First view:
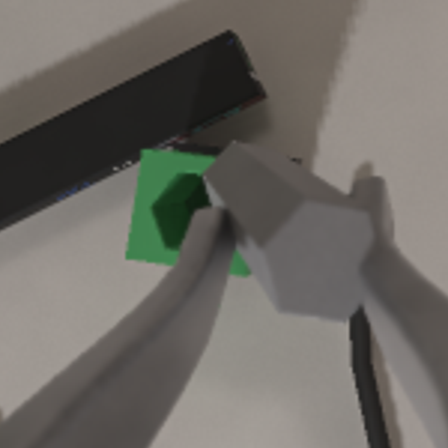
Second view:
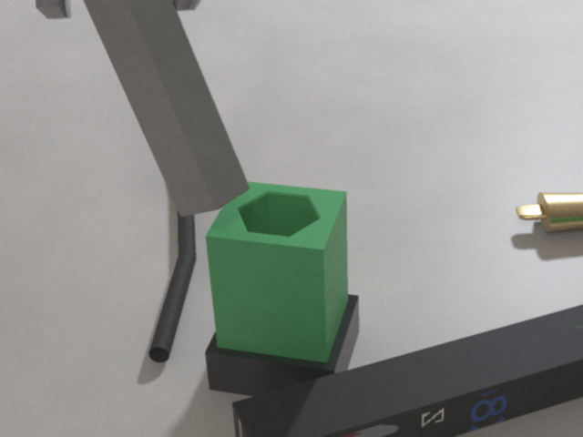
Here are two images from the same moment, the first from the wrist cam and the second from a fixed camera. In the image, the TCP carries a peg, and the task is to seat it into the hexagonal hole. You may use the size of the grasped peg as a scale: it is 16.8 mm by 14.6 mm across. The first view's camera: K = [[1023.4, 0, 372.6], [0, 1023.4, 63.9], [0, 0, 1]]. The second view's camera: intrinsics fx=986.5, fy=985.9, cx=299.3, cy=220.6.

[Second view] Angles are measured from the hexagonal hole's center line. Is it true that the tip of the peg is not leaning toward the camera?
No
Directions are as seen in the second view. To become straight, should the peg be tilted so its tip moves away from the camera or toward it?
It should be tilted so its tip moves away from the camera.
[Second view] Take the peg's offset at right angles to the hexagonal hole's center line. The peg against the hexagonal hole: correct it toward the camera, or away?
away
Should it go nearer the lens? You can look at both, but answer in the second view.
No
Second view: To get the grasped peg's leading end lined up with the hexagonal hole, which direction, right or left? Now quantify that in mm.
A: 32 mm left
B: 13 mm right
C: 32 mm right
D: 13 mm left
B
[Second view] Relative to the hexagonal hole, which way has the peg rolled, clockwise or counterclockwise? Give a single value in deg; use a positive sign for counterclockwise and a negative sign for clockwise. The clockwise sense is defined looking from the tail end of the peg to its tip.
-5
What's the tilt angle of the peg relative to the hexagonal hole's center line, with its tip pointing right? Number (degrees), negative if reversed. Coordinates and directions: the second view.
17
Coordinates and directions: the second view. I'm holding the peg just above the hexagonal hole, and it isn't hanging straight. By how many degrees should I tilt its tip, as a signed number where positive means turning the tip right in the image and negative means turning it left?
-17°
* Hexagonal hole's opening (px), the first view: (193, 212)
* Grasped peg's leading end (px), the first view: (245, 182)
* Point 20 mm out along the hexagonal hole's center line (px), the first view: (166, 216)
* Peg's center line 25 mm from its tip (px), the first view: (265, 202)
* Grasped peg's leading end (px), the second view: (214, 196)
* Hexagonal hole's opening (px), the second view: (278, 213)
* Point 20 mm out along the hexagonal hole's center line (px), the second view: (273, 127)
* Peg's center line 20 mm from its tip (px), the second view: (175, 106)
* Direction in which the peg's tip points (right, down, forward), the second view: [0.34, 0.86, 0.38]
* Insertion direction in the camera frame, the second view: [0.04, 0.83, 0.55]
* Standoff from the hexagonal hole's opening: 7 mm
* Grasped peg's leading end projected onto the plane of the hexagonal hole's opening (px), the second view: (217, 227)
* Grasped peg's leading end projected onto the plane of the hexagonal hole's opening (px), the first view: (252, 181)
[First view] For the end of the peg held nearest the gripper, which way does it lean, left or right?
right
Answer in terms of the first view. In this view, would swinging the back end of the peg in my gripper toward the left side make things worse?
No
